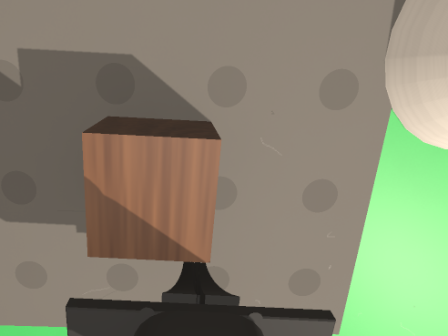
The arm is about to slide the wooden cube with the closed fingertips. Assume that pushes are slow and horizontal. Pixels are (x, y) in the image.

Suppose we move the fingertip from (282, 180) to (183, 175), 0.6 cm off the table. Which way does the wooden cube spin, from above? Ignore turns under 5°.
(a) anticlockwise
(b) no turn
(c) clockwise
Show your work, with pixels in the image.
In the image, it goes mostly left.
The center of mass is at (154, 183). Projected to the push's height, it's at (157, 172).
The push's line passes through the center of mass.
Pushing left, through the center of mass, slides it with almost no turn.
Answer: b
